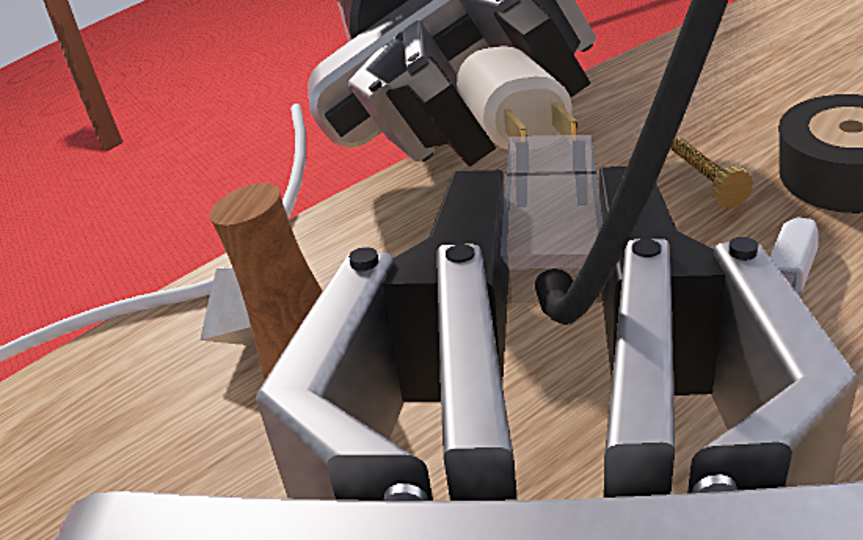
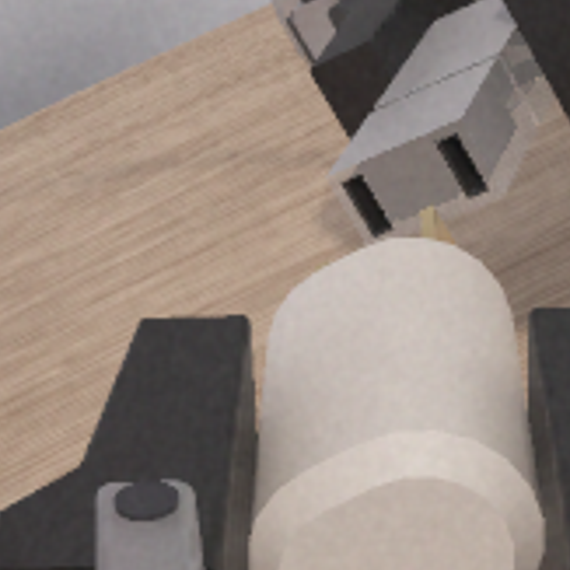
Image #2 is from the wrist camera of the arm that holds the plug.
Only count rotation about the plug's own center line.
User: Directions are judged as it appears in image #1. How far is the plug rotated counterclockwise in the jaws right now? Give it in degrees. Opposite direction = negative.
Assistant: -28

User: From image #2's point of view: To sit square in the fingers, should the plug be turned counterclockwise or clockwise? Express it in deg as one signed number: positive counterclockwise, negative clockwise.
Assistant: -28

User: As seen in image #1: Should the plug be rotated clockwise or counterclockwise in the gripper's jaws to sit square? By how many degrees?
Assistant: 28 deg counterclockwise

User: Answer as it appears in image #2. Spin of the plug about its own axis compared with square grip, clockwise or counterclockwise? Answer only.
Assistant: Counterclockwise
